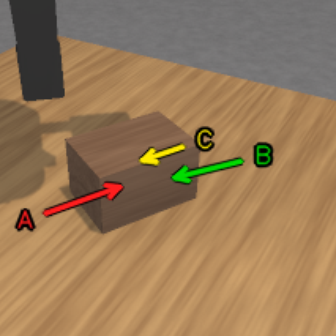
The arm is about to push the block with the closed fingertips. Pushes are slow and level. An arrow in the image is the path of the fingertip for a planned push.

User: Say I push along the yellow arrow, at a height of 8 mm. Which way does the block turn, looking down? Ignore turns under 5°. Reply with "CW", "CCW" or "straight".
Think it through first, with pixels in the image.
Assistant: The push goes from [182, 146] to [142, 160].
In the image, it goes mostly left.
The center of mass is at [132, 169]. Projected to the push's height, it's at [132, 184].
The push's line passes above the center of mass.
Pushing left, above the center of mass, turns it counterclockwise.
Answer: CCW
